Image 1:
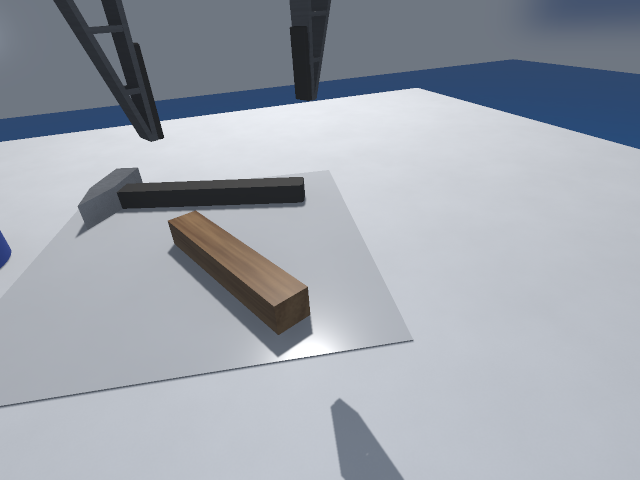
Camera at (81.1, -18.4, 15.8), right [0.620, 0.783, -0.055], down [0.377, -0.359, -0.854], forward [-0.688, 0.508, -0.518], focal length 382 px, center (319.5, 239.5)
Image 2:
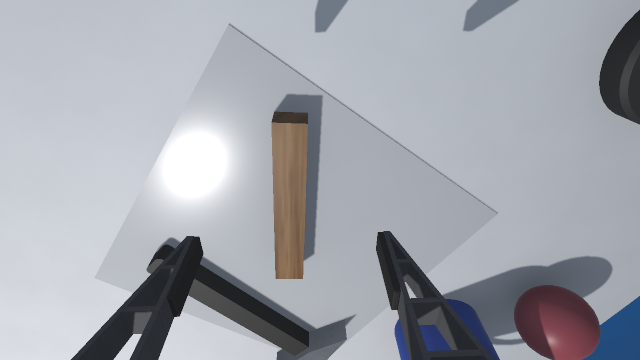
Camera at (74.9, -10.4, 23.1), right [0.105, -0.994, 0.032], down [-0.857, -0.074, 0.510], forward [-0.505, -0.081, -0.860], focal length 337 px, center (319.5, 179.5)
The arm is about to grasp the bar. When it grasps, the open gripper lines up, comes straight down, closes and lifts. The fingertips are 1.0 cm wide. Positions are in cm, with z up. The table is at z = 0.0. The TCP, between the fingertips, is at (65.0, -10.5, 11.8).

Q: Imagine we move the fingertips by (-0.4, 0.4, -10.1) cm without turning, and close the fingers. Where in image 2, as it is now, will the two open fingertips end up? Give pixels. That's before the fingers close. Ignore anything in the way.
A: (235, 151) and (344, 149)

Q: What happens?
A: It's held firmly, and lifts cleanly.

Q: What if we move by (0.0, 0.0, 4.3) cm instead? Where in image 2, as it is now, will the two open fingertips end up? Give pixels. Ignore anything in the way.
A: (165, 335) and (399, 328)

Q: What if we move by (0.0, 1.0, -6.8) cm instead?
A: (215, 168) and (341, 165)

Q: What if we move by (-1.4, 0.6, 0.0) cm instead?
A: (191, 268) and (358, 263)

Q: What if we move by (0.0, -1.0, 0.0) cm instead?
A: (225, 246) and (398, 241)

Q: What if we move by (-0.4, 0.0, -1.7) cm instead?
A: (211, 227) and (368, 223)

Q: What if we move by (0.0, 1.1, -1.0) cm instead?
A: (184, 228) and (350, 224)

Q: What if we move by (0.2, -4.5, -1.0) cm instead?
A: (306, 232) and (466, 228)

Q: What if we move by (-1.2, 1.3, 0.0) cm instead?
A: (174, 263) and (343, 258)
